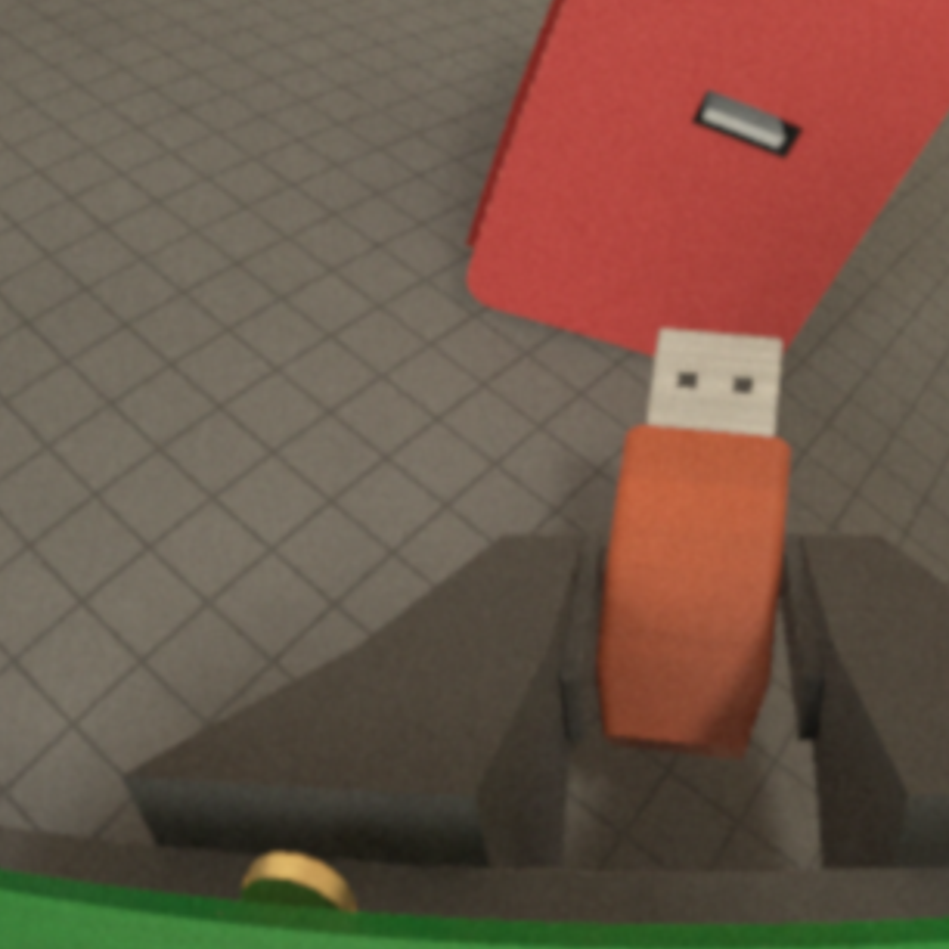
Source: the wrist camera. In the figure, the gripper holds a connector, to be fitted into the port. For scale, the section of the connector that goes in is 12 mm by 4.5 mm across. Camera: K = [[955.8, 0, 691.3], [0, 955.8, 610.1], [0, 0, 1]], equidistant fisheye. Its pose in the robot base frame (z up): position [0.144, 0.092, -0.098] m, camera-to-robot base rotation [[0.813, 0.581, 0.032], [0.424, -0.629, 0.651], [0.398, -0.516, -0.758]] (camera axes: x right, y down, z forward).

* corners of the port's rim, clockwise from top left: (707, 88), (804, 128), (785, 160), (689, 122)
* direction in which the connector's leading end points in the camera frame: [0.11, -0.96, 0.27]
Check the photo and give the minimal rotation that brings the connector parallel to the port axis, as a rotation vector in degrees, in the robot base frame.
[-17, -9, -2]
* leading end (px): (720, 344)
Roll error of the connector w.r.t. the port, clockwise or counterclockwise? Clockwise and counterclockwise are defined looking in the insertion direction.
counterclockwise
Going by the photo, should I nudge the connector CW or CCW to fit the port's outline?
Nudge it 23.5° CW.
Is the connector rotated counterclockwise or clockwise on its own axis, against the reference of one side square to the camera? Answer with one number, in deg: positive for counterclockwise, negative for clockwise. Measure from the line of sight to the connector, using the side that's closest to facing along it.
+2.8
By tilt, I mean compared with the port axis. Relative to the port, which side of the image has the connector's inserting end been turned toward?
Right
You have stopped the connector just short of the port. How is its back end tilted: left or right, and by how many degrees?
Left, 7.6°
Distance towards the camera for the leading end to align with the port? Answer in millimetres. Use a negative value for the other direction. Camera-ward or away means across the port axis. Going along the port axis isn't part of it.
+9.4
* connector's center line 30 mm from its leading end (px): (687, 636)
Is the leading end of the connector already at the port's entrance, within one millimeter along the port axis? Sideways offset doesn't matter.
no
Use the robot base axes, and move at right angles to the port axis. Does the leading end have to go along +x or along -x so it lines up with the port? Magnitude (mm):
-x, 0.5 mm
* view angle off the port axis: 26.8 degrees
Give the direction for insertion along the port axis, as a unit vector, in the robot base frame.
[-0.46, 0.89, 0.00]
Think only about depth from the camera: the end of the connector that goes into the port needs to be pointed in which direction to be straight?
Away from the camera
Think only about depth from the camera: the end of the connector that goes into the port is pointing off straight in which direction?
Toward the camera
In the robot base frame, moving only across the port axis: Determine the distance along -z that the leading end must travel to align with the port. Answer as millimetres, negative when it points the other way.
-10.3
